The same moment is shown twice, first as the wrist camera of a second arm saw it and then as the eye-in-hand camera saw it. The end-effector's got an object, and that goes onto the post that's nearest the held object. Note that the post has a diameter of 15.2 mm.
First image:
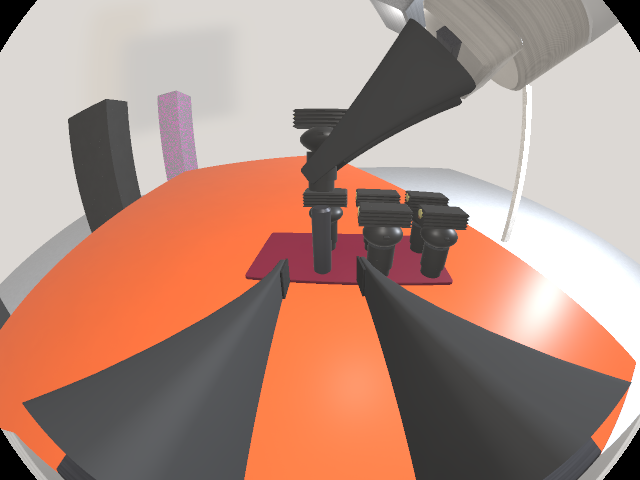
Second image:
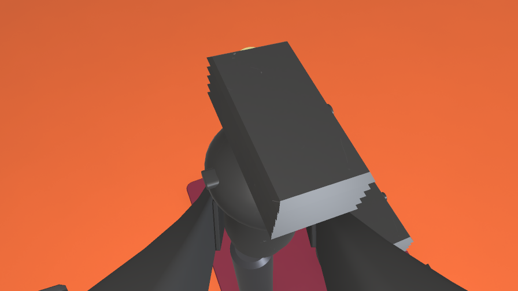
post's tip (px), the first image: [320, 207]
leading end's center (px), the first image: [321, 190]
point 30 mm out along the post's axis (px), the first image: [319, 168]
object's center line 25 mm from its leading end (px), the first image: [322, 156]
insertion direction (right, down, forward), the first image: [0.03, 0.89, 0.46]
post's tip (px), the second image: [251, 245]
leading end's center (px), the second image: [258, 229]
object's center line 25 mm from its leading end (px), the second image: [266, 191]
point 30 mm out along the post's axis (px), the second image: [246, 207]
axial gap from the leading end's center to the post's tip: 12.7 mm
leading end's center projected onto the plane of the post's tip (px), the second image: [259, 243]
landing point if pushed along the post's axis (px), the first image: [321, 206]

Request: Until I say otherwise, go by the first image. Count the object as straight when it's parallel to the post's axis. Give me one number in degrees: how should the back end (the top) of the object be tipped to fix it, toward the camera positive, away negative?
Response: +6.1°

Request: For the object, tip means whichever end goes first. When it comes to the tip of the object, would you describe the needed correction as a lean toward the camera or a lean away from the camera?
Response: Away

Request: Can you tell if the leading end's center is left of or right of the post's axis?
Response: right

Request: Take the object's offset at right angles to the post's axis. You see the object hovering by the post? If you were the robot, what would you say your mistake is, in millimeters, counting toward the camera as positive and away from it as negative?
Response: -2.8 mm
